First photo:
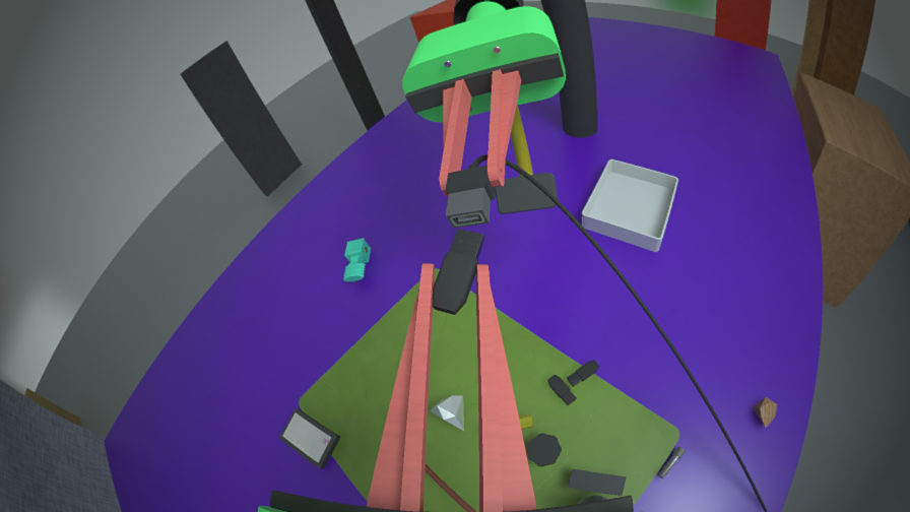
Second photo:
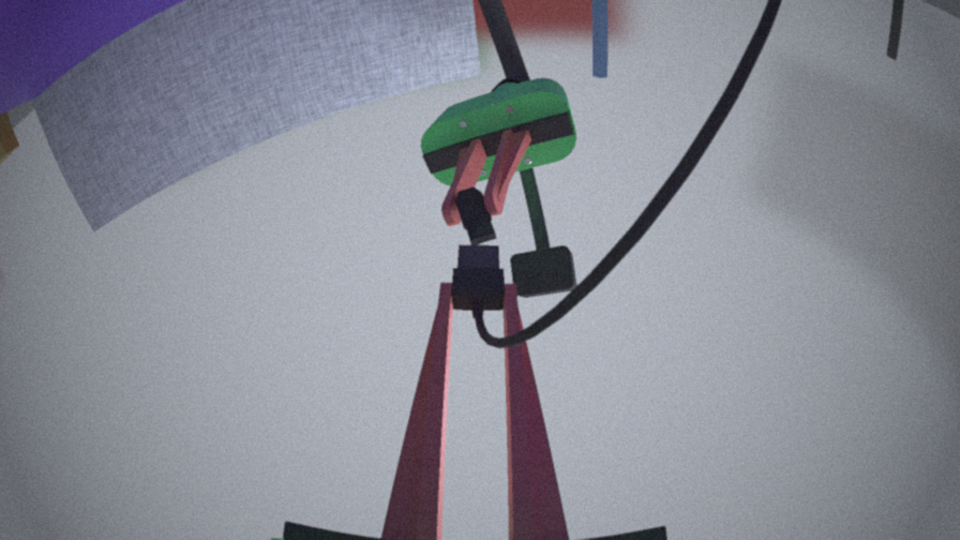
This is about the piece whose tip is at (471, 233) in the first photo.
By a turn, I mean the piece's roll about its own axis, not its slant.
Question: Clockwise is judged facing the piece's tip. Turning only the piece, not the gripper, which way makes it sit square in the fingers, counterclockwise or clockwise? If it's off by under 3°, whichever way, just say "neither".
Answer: Counterclockwise
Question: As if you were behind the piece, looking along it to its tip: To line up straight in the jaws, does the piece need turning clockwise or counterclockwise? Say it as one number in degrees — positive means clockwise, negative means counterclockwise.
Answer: +12
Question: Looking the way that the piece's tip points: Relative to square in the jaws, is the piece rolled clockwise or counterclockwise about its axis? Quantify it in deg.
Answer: 12° counterclockwise
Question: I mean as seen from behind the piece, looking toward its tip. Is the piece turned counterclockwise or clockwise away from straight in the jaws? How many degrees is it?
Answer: 12° counterclockwise
